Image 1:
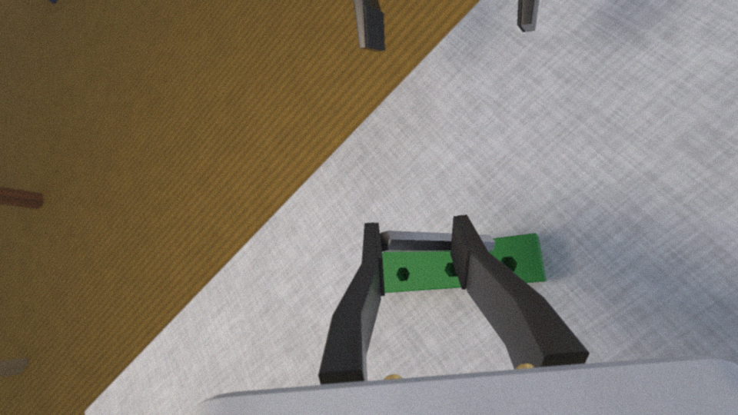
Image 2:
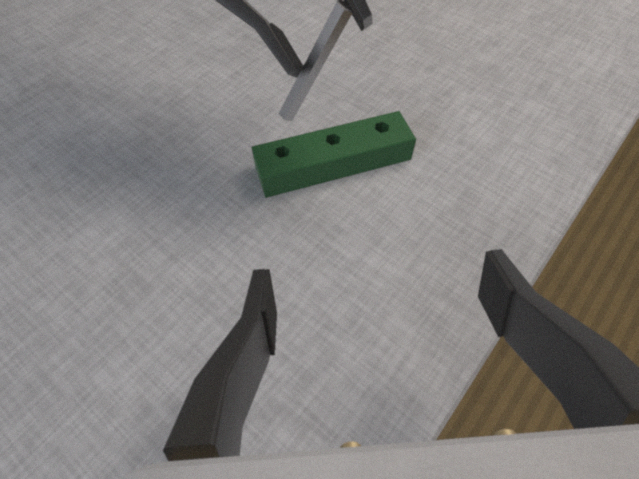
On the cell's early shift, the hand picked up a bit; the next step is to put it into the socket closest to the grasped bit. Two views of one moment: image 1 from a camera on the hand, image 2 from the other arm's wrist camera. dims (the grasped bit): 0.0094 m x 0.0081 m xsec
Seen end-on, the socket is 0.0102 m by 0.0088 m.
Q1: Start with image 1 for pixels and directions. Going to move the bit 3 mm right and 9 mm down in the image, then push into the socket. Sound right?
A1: No. Swing the bit's tail end 30 degrees right, pivoting on its tip. Then make that move, and slide it straight in.
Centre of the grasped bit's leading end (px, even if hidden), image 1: (488, 243)
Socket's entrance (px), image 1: (508, 264)
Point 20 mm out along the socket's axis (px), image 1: (502, 262)
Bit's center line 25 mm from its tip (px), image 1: (451, 242)
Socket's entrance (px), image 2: (282, 151)
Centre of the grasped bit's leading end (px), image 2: (285, 116)
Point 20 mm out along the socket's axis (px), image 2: (279, 128)
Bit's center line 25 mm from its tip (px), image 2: (306, 77)
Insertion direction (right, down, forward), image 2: [0.01, 0.51, 0.86]
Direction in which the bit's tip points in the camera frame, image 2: [-0.47, 0.58, 0.67]
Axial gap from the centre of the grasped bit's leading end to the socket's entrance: 36 mm
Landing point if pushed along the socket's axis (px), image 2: (290, 161)
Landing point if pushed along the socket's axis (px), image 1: (501, 248)
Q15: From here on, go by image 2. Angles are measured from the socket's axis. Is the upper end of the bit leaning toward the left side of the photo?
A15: No
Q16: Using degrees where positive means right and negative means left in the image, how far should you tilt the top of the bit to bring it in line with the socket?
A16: -29°
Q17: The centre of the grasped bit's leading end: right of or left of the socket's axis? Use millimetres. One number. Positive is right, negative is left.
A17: 4
